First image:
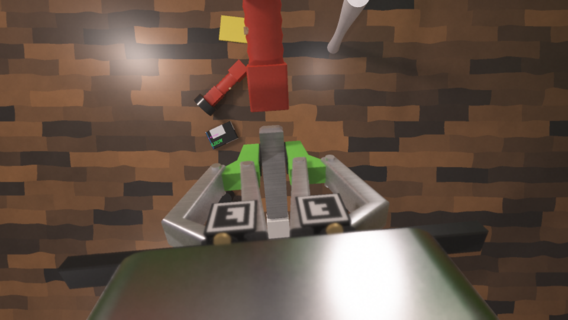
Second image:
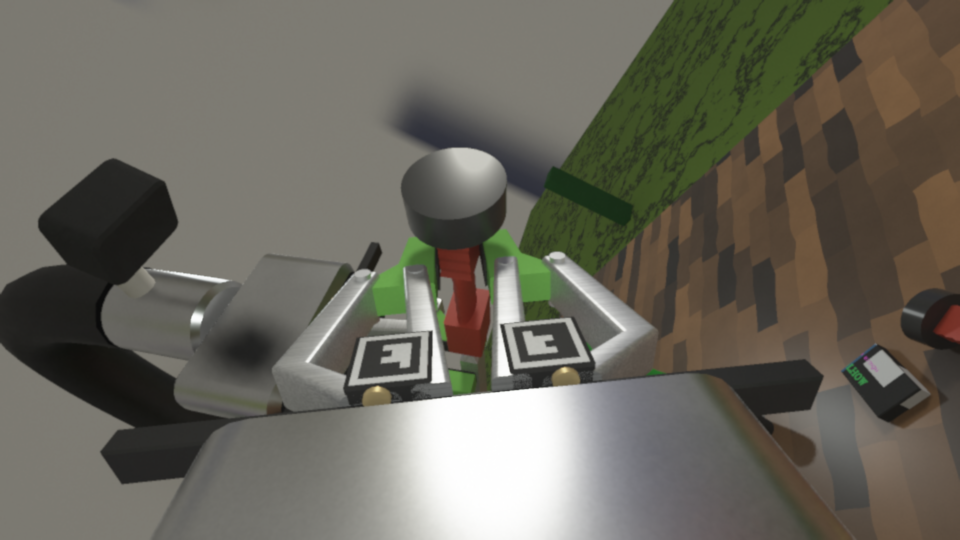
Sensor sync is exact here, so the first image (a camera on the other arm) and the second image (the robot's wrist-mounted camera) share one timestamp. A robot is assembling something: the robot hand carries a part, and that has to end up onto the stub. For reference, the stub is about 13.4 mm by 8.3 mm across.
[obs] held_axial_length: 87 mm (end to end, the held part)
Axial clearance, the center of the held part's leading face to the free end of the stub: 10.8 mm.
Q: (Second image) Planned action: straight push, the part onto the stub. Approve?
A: Yes. It's lined up and straight, so guide it straight on.
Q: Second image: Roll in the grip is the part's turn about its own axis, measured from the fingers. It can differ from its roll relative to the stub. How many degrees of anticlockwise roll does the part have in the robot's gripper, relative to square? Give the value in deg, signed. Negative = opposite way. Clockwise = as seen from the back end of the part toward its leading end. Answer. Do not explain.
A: -18
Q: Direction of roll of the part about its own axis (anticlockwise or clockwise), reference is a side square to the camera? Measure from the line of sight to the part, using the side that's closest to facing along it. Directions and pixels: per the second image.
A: Clockwise
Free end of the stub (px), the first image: [270, 126]
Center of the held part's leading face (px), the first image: [269, 107]
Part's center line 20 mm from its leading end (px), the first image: [266, 69]
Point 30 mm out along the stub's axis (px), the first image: [266, 70]
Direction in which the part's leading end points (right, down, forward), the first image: [0.05, 0.90, 0.43]
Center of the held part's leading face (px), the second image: [470, 335]
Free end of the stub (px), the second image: [471, 347]
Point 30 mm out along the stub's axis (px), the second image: [467, 310]
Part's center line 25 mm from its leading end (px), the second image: [466, 302]
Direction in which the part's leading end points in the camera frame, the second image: [0.04, 0.64, 0.77]
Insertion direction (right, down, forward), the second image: [0.04, 0.64, 0.77]
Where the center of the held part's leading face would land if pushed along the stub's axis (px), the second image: [471, 348]
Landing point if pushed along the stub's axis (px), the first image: [271, 126]
